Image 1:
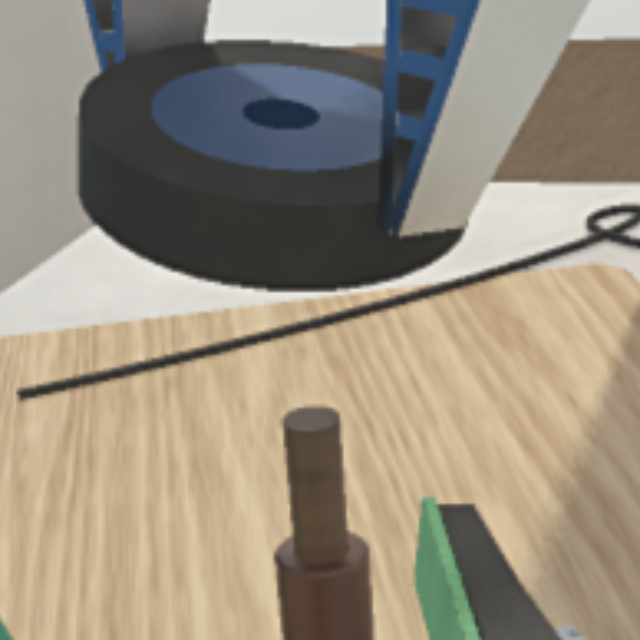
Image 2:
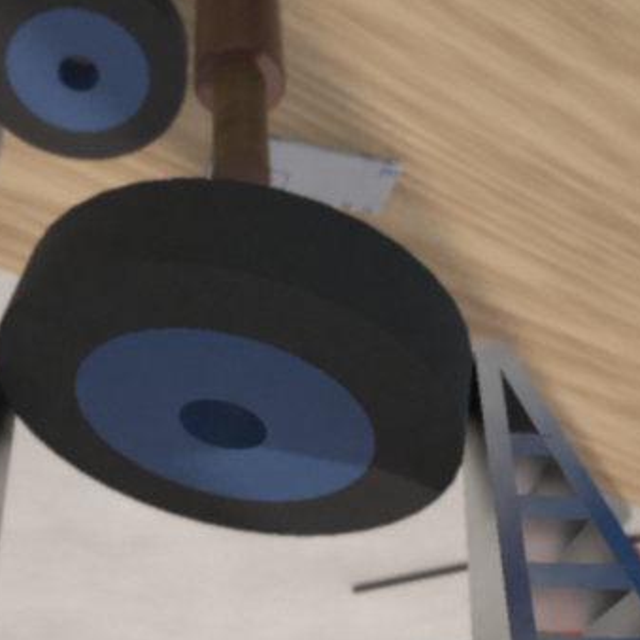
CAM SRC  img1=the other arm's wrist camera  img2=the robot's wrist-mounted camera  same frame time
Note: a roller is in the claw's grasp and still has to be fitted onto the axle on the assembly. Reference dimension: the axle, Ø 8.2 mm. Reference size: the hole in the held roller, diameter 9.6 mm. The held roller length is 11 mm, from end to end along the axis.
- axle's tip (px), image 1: (311, 418)
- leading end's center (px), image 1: (272, 198)
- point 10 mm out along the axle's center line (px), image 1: (306, 351)
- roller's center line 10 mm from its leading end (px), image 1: (279, 123)
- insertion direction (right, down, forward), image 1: [0.12, 0.86, 0.49]
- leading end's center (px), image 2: (245, 342)
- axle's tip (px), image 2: (241, 177)
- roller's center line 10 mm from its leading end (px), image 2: (225, 415)
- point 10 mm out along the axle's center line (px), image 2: (242, 228)
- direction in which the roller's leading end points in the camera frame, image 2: [0.21, -0.80, 0.56]
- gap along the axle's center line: 32.3 mm
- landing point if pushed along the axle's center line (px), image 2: (241, 157)
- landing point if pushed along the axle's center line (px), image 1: (291, 425)

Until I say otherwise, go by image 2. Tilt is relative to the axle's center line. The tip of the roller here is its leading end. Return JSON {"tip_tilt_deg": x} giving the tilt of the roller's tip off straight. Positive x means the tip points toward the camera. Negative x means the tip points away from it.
{"tip_tilt_deg": 3}

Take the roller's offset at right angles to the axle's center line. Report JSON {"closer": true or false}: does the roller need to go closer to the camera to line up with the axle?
{"closer": false}

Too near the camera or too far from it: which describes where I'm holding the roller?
Too near the camera.
